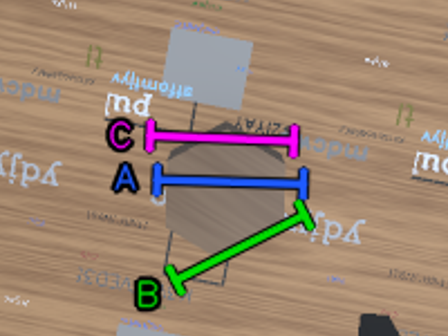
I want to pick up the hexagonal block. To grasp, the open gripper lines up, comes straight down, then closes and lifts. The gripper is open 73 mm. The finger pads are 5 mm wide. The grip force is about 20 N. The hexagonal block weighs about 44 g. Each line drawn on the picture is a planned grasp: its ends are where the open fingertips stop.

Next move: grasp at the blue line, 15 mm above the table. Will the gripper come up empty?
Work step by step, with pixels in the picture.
Open fingertips: (157, 179) and (303, 184)
Way in: clear.
The fingers overlap it by 11 mm from their tips.
Width at the pads: 57 mm
Once gripped, the pads press on it head-on.
Weight: about 44 g
Center of mass: (225, 189), 5 mm horizontally from the middle of where it's gripped
The pads can hold that.
Answer: No
